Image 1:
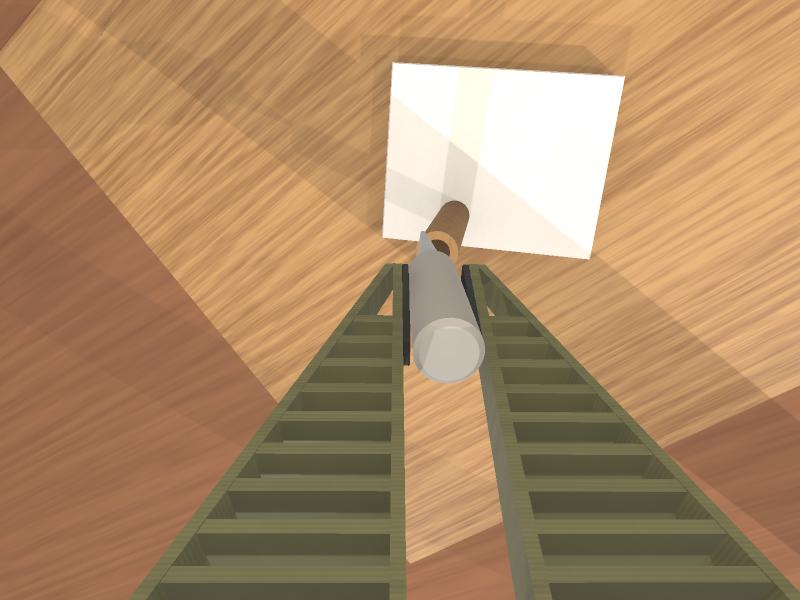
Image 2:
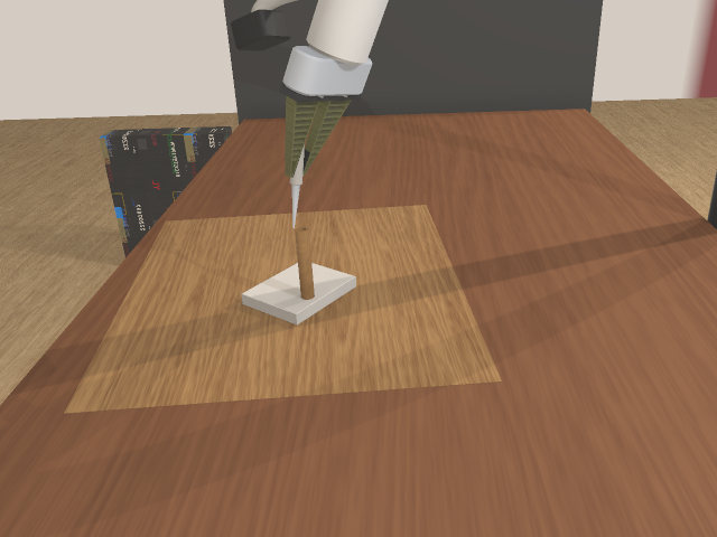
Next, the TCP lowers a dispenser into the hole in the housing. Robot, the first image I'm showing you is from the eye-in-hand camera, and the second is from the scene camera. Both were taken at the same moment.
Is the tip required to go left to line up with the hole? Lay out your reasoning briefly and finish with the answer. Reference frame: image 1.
Tip at [422, 233], hole at [436, 252]
Gap along the axis ≈ 1.8 mm
Pushed straight in, it lands at [423, 232]
Its miss has a component of 13.6 px left
Scale that way ≈ 3.28 px/mm
Offset = 13.6 / 3.28 = 4.1 mm
So: No

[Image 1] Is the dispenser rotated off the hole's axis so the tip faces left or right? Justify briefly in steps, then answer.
Tip at [422, 233]
50 mm back along its center line: [434, 287]
If it were straight, that would be at [391, 278]
The difference has a component of 42.8 px right
At about 4.73 px/mm, that's 42.8 / 4.73 = 9.0 mm
Its back end leans asin(9.0 / 50) = 10° that way, so its tip points left
So: Left

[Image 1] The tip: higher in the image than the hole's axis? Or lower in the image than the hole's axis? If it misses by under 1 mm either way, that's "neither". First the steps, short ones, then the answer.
Tip at [422, 233], hole at [436, 252]
Gap along the axis ≈ 1.8 mm
Pushed straight in, it lands at [423, 232]
Its miss has a component of 19.7 px up in the image
Scale that way ≈ 3.24 px/mm
Offset = 19.7 / 3.24 = 6.1 mm
So: Higher
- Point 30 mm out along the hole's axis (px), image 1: [424, 279]
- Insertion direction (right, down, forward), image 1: [0.17, -0.31, 0.94]
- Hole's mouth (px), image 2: [301, 229]
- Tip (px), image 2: [293, 227]
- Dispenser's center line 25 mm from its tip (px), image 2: [295, 201]
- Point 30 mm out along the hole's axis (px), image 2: [299, 198]
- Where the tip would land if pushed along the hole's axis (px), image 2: [293, 229]

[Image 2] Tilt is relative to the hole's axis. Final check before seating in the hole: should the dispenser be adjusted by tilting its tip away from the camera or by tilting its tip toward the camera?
It should be adjusted by tilting its tip 7° away from the camera.
